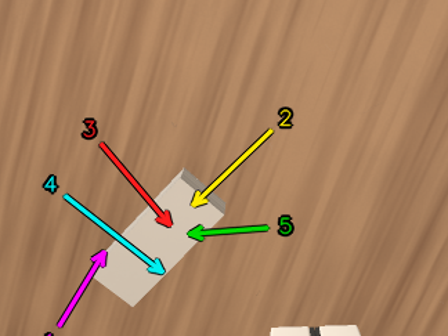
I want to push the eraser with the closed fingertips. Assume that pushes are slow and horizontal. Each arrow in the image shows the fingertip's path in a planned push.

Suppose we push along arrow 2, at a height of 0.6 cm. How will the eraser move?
It slides along with almost no turn.
